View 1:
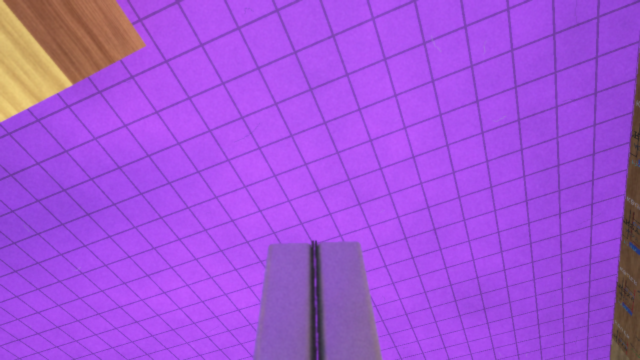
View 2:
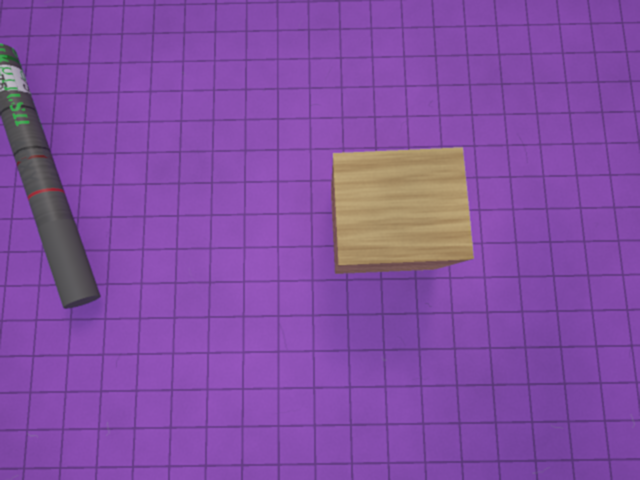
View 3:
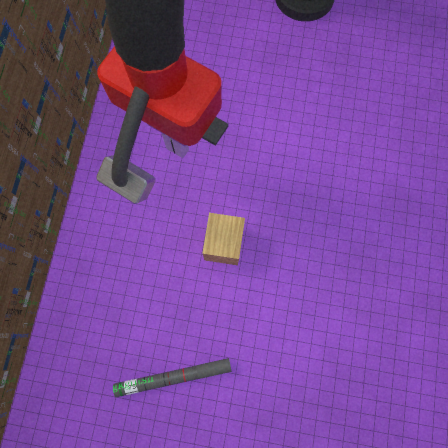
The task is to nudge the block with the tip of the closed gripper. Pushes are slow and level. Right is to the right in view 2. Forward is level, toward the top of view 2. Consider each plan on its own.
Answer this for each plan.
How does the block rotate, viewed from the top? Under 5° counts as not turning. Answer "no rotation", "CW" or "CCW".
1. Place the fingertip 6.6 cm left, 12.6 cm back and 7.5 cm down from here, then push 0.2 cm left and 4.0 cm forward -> CCW
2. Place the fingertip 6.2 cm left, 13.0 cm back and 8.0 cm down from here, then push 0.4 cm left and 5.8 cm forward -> CCW
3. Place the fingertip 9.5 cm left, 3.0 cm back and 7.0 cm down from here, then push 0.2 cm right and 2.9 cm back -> CCW
